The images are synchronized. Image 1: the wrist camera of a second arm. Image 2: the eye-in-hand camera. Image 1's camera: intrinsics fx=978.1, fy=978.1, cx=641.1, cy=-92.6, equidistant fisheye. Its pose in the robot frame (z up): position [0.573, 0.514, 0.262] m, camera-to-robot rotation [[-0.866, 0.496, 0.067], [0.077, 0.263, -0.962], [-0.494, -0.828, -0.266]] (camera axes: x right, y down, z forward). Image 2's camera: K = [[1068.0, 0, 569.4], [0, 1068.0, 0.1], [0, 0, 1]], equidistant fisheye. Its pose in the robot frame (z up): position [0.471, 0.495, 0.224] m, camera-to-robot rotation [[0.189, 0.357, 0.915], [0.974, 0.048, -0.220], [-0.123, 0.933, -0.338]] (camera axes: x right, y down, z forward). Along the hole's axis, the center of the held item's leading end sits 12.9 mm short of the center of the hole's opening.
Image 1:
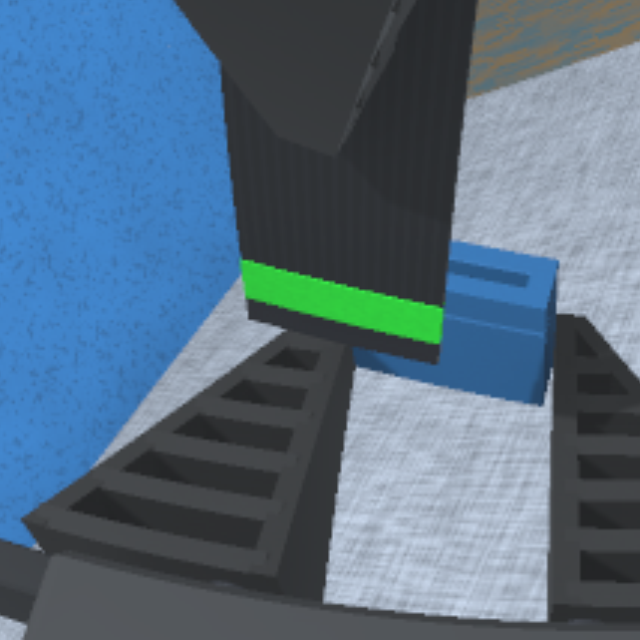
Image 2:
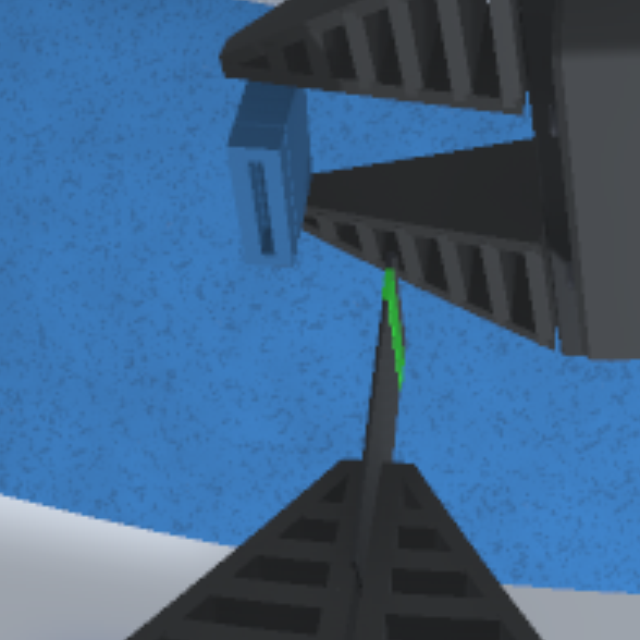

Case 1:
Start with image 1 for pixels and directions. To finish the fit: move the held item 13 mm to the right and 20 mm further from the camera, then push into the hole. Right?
Not yet. Swing the held item's back end 6 degrees to the left and 2 degrees further from the camera, pivoting on its tip. Turn it 4 degrees clockwise, as seen from its back end. Then make that move, and push it straight in.
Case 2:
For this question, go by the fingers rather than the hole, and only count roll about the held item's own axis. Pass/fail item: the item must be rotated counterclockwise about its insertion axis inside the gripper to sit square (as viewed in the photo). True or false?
False
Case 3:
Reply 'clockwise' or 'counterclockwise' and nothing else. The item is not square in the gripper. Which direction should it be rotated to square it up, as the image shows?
clockwise
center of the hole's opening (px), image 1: (446, 264)
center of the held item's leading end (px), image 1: (342, 339)
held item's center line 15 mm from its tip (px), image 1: (339, 249)
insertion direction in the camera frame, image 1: [-0.09, 0.87, 0.48]
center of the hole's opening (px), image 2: (261, 210)
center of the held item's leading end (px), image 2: (397, 299)
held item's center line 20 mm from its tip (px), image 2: (385, 397)
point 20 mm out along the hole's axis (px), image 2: (238, 307)
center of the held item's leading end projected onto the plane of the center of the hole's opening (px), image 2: (403, 238)
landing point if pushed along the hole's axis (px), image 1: (357, 404)
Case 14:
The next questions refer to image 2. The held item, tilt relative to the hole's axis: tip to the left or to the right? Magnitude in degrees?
1 degree right
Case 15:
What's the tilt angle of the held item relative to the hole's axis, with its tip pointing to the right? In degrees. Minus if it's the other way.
1
